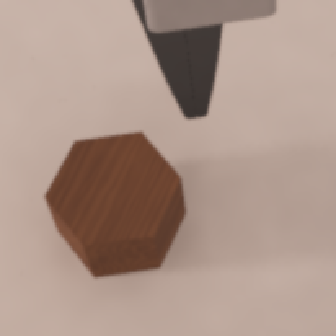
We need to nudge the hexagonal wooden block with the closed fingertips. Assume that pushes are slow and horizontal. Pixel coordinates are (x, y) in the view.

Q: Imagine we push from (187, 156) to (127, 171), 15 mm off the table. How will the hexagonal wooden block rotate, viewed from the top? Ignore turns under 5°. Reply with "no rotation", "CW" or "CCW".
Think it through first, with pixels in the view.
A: In the view, it goes mostly left.
The center of mass is at (117, 205). Projected to the push's height, it's at (119, 210).
The push's line passes above the center of mass.
Pushing left, above the center of mass, turns it counterclockwise.
Answer: CCW
